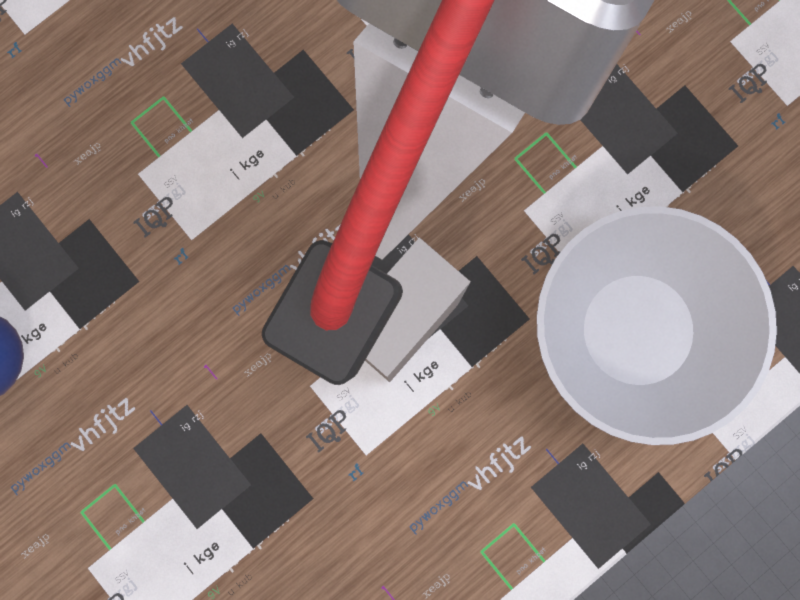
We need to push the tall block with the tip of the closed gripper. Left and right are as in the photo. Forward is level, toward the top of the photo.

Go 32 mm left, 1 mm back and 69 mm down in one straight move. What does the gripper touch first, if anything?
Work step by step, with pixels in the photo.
Path of the gripper's tip: (380, 243) to (321, 265)
Height above the table: 91 mm to 22 mm
Nothing is in the way.
Answer: Nothing
